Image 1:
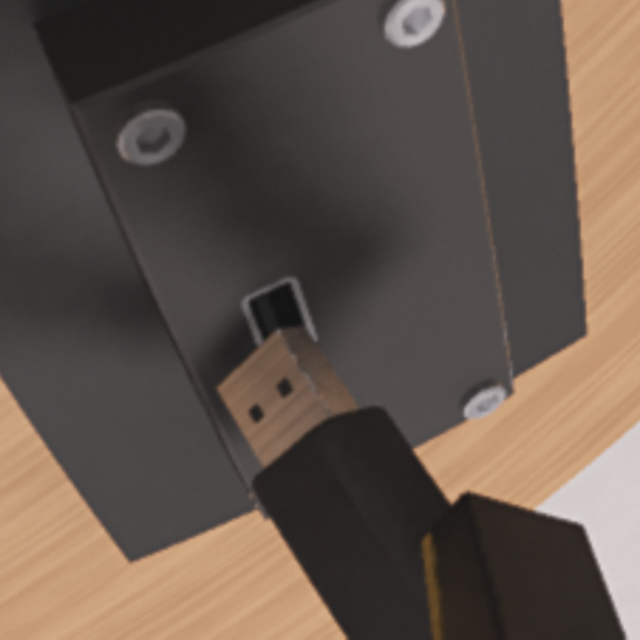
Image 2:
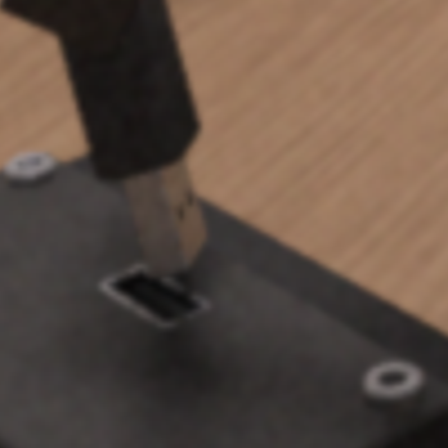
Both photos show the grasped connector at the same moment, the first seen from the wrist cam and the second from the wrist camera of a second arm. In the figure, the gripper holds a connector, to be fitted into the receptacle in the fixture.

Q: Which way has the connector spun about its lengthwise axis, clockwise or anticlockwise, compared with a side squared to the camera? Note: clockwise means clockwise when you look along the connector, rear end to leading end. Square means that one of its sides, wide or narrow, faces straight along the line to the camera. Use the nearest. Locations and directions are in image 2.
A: clockwise
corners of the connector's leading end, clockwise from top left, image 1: (214, 387), (276, 327), (306, 324), (244, 382)
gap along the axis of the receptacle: 3 mm
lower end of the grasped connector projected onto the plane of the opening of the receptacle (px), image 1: (248, 338)
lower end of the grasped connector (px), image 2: (179, 258)
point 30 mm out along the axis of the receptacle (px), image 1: (415, 523)
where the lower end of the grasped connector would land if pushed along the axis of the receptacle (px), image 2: (181, 281)
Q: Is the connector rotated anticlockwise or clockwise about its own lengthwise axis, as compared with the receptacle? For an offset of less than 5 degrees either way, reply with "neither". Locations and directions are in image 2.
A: clockwise
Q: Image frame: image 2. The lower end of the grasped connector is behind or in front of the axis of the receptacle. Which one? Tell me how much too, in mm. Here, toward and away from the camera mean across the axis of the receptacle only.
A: behind, 2 mm
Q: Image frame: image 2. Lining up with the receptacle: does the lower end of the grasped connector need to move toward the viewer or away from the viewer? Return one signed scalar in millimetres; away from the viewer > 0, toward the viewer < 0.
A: -2
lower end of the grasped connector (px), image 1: (259, 356)
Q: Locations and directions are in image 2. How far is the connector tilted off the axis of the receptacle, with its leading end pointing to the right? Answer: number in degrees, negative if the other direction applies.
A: 9.2
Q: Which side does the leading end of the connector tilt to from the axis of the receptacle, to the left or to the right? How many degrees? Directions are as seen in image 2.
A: right, 9.2 degrees
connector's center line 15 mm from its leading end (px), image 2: (144, 131)
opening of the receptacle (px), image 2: (154, 295)
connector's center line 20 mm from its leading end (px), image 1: (354, 506)
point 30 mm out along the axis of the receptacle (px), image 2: (127, 47)
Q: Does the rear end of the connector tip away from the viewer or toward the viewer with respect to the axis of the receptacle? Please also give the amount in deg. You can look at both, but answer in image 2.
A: away, 12.9 degrees
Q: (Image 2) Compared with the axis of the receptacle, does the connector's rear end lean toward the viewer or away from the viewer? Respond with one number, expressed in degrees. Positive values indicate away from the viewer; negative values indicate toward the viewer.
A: 12.9
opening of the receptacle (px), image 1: (280, 322)
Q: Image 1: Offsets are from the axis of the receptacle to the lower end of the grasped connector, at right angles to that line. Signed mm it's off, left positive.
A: 4 mm
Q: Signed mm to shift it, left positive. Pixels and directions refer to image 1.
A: -4 mm
